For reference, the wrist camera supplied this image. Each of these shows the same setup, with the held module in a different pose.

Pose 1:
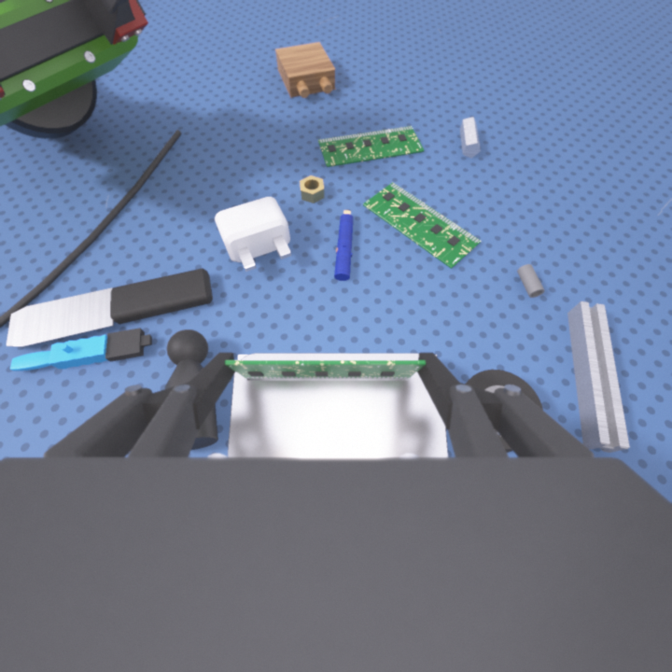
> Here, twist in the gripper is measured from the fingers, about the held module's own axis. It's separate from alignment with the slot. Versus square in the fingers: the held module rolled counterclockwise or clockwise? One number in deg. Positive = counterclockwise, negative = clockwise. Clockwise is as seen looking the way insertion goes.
0
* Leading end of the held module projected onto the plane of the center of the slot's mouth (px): x=327, y=378
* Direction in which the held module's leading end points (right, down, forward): [0.00, 0.29, 0.96]

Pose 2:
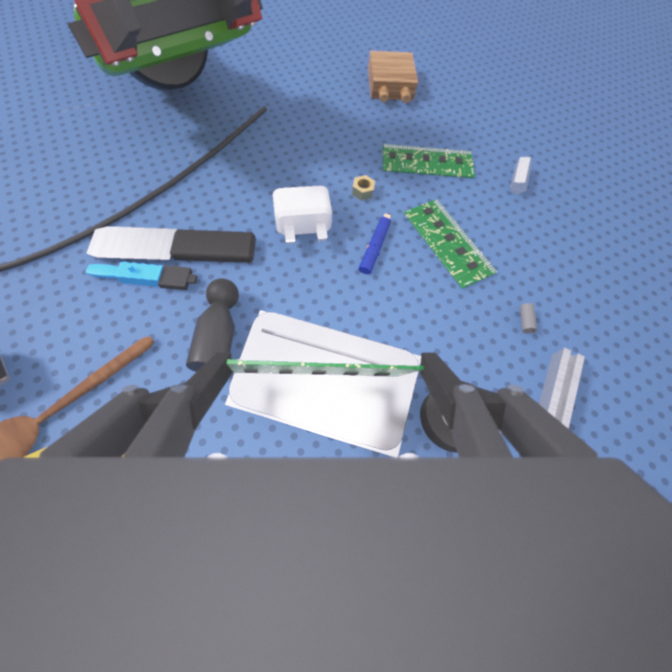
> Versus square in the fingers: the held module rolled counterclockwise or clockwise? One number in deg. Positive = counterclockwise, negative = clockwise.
0
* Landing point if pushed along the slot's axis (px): x=321, y=382
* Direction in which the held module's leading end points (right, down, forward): [-0.19, 0.21, 0.96]

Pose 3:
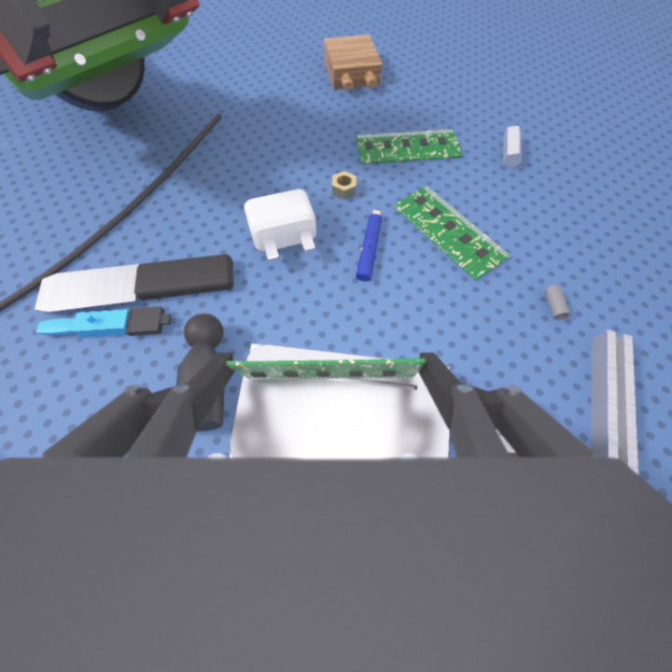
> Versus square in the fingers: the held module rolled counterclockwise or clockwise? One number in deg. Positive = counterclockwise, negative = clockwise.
0
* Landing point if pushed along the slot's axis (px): x=330, y=378
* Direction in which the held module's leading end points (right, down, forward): [0.07, 0.30, 0.95]

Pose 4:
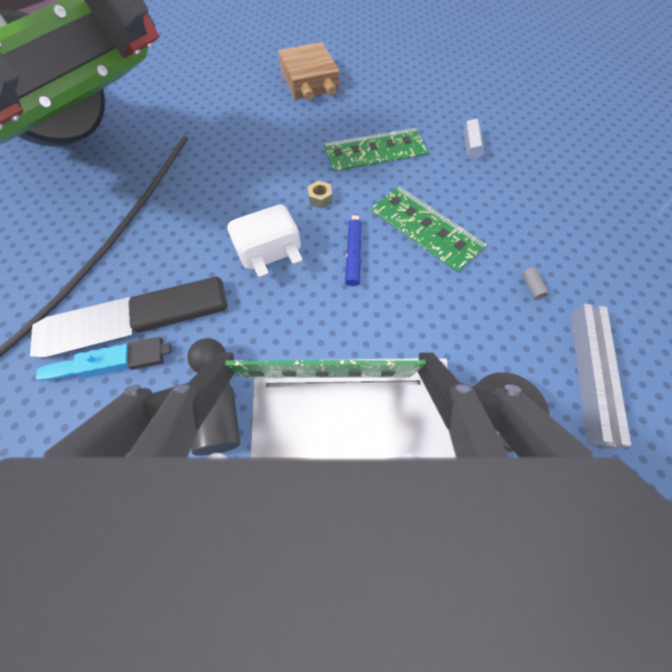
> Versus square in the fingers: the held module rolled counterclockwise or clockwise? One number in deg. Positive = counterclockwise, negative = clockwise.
0
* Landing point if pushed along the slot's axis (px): x=328, y=380
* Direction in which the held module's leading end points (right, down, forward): [0.02, 0.28, 0.96]

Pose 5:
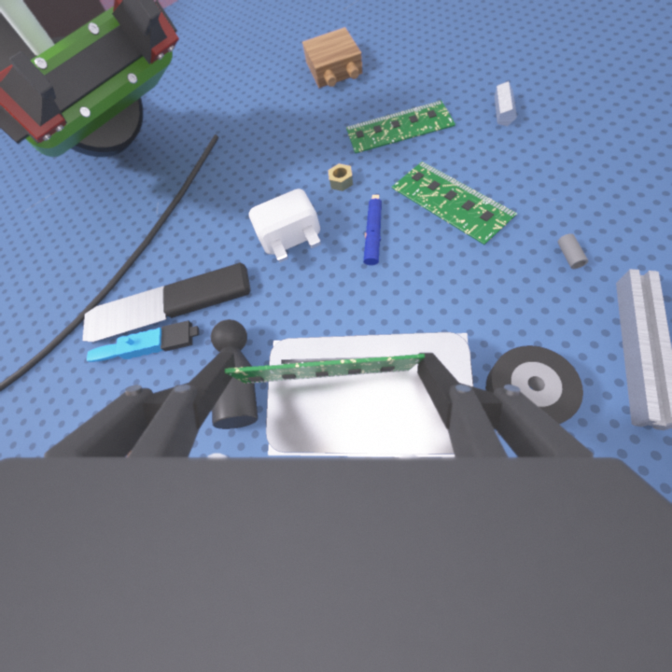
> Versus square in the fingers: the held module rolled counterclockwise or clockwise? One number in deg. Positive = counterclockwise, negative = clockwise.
+4
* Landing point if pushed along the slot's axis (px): x=331, y=378
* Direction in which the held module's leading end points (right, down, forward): [0.00, 0.26, 0.96]

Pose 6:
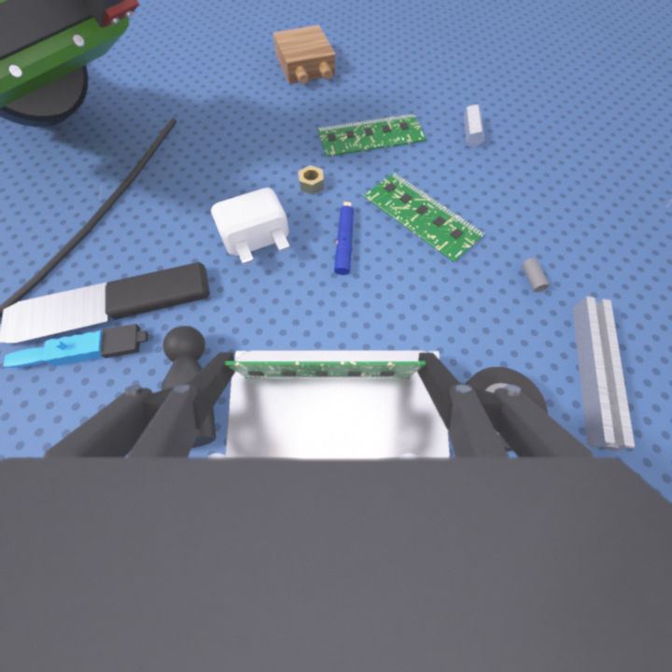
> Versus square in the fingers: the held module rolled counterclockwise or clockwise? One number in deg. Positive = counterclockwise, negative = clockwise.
0
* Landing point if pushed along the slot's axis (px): x=327, y=375
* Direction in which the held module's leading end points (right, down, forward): [0.00, 0.26, 0.96]

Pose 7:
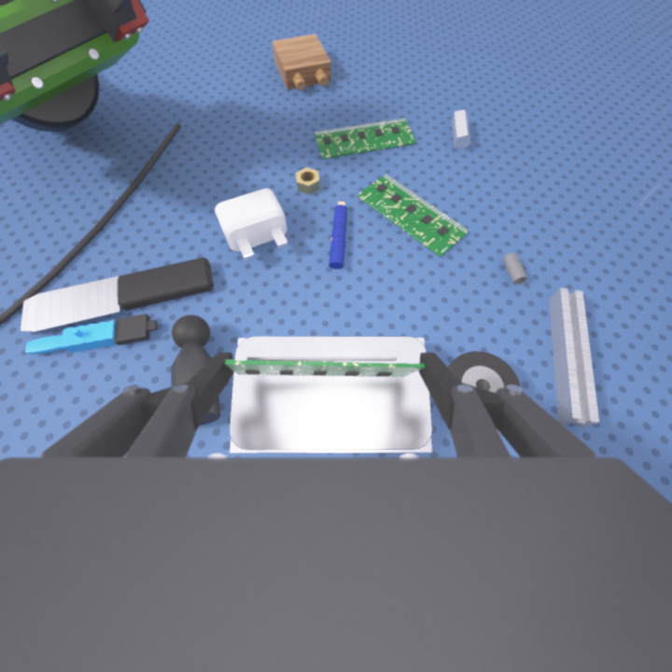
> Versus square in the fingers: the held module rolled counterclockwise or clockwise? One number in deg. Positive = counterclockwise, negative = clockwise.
0
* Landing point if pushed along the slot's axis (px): x=323, y=379
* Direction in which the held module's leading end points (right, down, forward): [-0.10, 0.24, 0.97]

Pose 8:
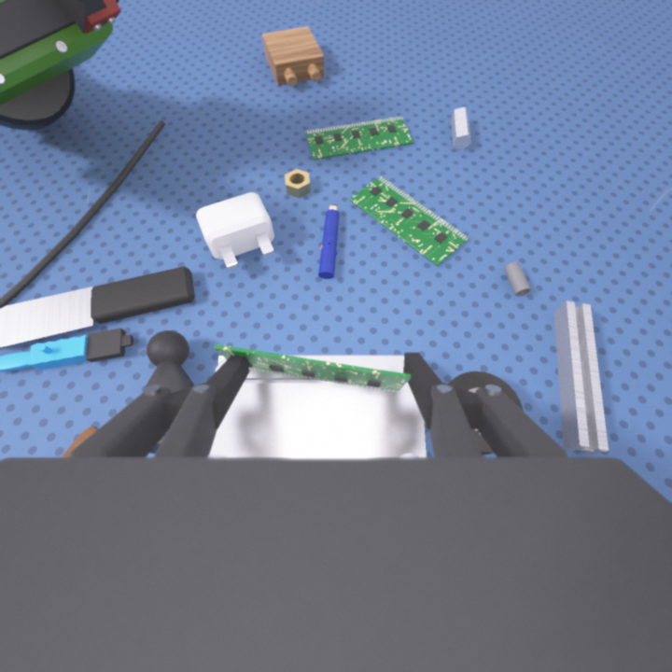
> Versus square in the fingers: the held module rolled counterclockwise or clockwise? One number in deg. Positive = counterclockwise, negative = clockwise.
-9
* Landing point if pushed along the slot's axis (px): x=315, y=379
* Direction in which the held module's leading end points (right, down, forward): [0.00, 0.33, 0.94]
